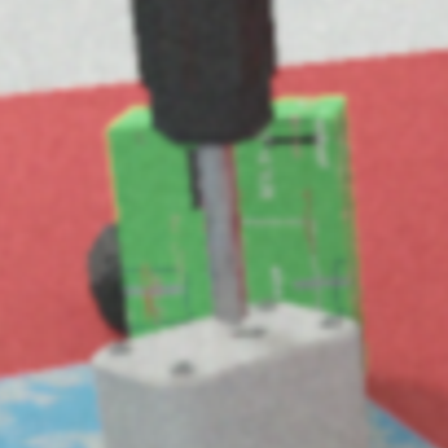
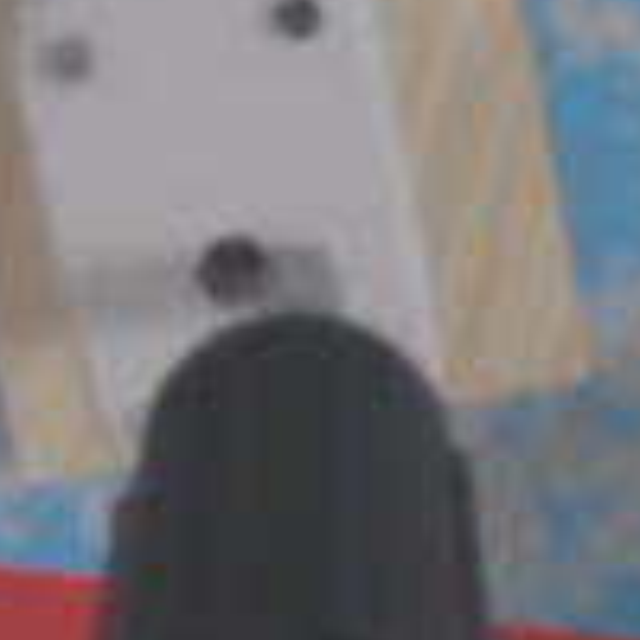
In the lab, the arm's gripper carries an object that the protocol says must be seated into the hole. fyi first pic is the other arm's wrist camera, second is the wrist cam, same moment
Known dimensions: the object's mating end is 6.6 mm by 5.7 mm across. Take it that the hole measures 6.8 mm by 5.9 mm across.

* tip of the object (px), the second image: (301, 276)

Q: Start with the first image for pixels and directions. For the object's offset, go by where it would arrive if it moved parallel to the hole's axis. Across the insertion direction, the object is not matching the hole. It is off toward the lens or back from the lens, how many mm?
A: Back from the lens, 5 mm.

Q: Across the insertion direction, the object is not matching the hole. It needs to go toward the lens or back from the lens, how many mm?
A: Toward the lens, 5 mm.
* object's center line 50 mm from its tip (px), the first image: (205, 40)
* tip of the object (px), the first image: (232, 319)

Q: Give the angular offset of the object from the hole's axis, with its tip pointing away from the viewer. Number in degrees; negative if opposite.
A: 0.9

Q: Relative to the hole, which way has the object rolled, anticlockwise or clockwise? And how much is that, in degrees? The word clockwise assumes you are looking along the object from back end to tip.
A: clockwise, 10.1 degrees

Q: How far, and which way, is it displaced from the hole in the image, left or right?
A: 3 mm left

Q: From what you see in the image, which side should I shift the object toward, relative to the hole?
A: The right
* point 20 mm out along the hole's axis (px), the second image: (230, 366)
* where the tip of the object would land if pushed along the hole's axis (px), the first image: (232, 326)
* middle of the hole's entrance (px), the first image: (248, 332)
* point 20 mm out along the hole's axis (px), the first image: (236, 224)
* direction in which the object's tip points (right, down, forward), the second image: [0.00, -0.26, 0.97]
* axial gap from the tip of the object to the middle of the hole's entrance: 1 mm
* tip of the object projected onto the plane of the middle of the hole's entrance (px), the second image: (301, 269)
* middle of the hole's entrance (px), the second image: (234, 274)
